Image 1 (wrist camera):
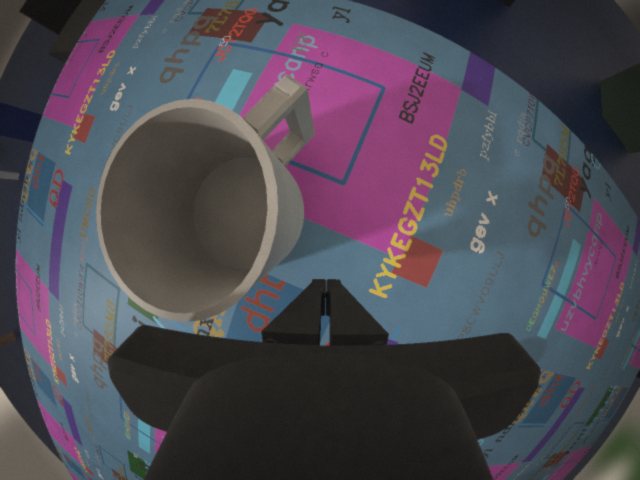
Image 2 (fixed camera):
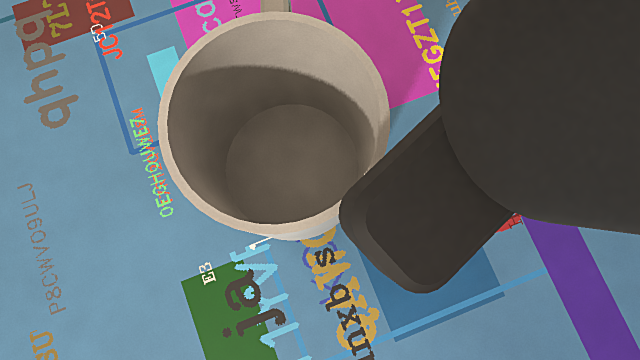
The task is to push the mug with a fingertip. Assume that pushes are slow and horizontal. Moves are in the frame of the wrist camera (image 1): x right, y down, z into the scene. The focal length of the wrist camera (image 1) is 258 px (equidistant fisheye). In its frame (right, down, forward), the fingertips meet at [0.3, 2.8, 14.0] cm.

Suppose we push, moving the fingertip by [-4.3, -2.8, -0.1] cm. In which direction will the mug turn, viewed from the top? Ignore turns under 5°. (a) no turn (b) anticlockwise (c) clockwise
c
